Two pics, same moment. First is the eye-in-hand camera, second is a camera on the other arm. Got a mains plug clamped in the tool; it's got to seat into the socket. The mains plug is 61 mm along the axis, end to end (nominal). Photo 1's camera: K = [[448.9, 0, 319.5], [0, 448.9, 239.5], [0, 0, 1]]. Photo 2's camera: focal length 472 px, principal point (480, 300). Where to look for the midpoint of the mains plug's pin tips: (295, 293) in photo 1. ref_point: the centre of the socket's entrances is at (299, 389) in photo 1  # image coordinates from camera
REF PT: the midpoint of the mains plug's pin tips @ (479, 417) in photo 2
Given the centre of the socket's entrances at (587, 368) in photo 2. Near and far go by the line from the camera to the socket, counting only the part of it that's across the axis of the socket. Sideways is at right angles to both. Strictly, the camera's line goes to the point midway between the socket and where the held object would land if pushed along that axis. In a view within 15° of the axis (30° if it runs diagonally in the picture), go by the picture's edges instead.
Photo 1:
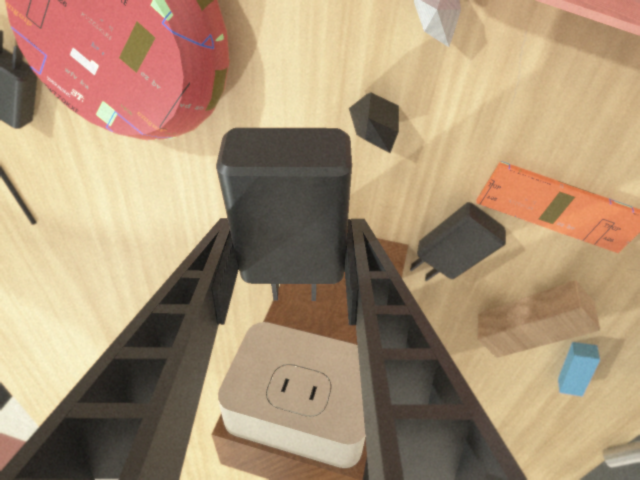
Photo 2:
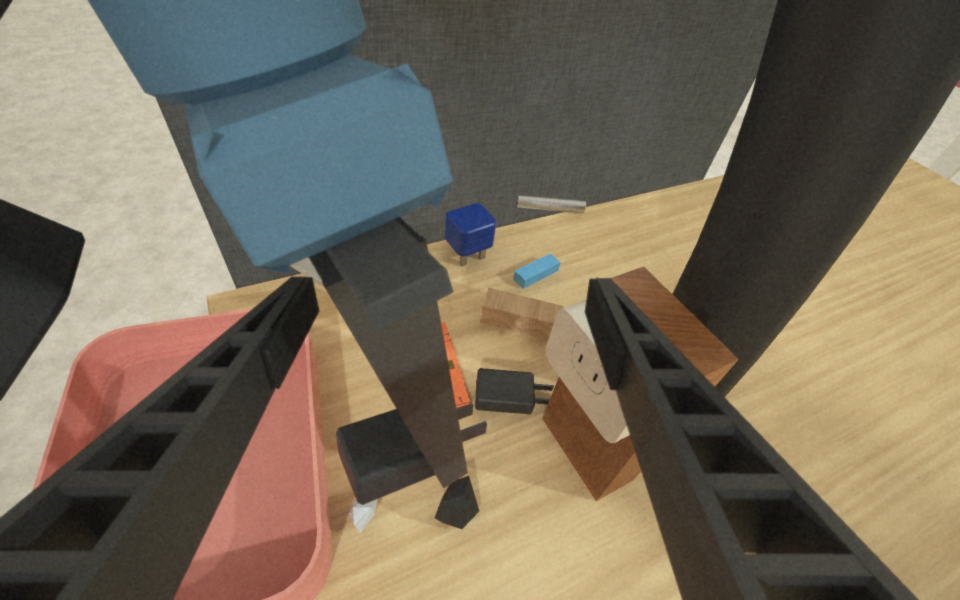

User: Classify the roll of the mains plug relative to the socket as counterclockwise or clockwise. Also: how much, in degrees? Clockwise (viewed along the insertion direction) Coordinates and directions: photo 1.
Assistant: Counterclockwise, 16 deg
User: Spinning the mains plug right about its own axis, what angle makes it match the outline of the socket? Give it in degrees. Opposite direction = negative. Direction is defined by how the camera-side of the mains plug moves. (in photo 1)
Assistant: -16
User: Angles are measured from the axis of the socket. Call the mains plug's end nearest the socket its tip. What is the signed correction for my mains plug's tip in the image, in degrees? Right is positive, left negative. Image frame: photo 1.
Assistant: -2°
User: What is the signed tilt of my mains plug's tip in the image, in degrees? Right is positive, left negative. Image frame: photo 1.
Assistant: 2°
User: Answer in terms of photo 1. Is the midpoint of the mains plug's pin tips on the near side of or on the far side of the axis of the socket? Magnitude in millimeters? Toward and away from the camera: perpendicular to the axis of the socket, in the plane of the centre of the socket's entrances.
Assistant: Far side, 0.2 mm
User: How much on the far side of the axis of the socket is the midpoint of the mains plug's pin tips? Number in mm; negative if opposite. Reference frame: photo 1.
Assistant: +0.2
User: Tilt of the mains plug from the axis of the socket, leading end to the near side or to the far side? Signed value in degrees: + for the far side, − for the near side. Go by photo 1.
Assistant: +7
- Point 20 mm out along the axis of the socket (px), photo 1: (298, 364)
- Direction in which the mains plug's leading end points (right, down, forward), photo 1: [0.00, 0.65, 0.76]
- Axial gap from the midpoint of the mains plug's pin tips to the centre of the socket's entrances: 63.6 mm
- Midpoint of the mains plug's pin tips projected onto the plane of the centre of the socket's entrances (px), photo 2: (589, 369)
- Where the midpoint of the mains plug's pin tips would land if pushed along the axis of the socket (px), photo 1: (296, 388)
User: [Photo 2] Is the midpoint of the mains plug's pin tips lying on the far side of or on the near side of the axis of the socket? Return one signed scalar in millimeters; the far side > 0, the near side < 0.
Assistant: -0.6
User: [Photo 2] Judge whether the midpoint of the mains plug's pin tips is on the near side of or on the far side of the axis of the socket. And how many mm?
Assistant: Near side, 0.6 mm
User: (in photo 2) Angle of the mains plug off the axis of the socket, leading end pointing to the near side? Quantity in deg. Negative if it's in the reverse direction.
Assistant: -6
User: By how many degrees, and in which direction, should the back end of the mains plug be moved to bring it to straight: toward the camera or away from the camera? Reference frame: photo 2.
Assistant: 6°, away from the camera
